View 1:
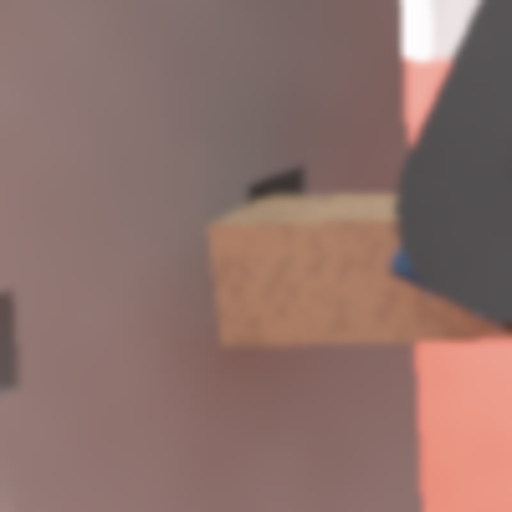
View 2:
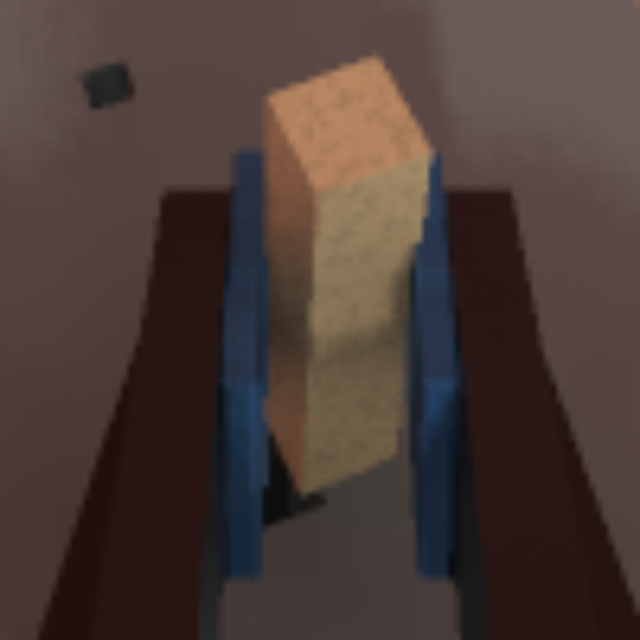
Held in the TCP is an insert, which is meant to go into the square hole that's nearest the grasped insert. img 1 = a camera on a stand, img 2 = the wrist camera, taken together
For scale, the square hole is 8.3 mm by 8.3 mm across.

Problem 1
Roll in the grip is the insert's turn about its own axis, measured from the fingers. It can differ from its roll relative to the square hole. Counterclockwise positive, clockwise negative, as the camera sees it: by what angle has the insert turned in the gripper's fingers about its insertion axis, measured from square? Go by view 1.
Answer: 25°

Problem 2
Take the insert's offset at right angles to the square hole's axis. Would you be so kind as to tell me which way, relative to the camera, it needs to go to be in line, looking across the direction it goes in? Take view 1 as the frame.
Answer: Away from the camera

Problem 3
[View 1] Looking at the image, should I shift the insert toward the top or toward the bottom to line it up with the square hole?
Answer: Shift it toward the top of the image.

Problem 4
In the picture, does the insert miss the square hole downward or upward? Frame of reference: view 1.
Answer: It misses downward in the picture.

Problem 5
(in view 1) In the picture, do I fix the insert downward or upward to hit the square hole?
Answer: Fix it upward in the picture.
